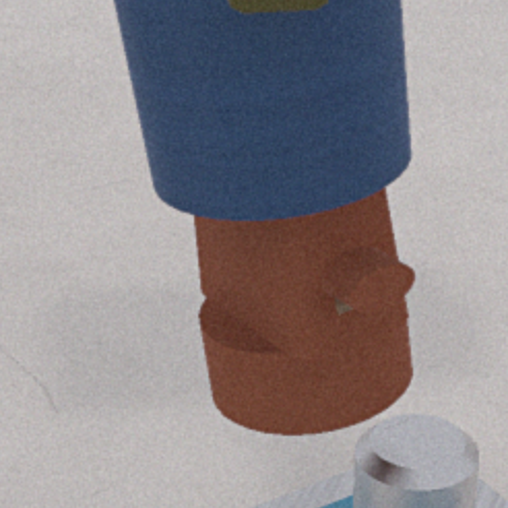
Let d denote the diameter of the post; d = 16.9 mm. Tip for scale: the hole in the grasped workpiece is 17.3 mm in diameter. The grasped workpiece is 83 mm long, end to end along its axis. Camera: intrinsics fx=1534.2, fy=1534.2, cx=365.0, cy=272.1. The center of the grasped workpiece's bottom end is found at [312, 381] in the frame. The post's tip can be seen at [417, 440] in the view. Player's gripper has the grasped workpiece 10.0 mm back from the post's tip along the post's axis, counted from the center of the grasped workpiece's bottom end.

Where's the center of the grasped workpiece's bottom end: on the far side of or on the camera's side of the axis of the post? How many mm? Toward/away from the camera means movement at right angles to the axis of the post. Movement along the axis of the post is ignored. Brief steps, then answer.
Leading end at [312, 381], post at [417, 440]
Gap along the axis ≈ 10.0 mm
Pushed straight on, it lands at [311, 444]
Its miss has a component of 7.7 px towards the camera
Scale that way ≈ 4.32 px/mm
Offset = 7.7 / 4.32 = 1.8 mm
Final answer: camera's side, 1.8 mm

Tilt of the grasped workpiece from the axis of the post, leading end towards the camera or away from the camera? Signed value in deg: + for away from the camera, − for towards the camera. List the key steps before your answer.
If it were straight, the grasped workpiece would be seen about 57° from end-on
It's seen about 60° from end-on
Its tail end leans 60 - 57 = 3° away from the camera, so its leading end points towards the camera
Final answer: -3

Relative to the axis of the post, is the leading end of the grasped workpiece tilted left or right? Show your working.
Leading end at [312, 381]
30 mm back along its center line: [283, 169]
If it were straight, that would be at [315, 172]
The difference has a component of 32.5 px left
At about 8.25 px/mm, that's 32.5 / 8.25 = 3.9 mm
Its tail end leans asin(3.9 / 30) = 7° that way, so its leading end points right
Final answer: right
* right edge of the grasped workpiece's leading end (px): [412, 373]
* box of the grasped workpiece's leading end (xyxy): [212, 332, 412, 436]
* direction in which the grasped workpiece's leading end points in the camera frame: [0.10, 0.89, 0.45]
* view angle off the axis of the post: 55°
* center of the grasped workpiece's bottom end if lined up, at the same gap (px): [421, 377]
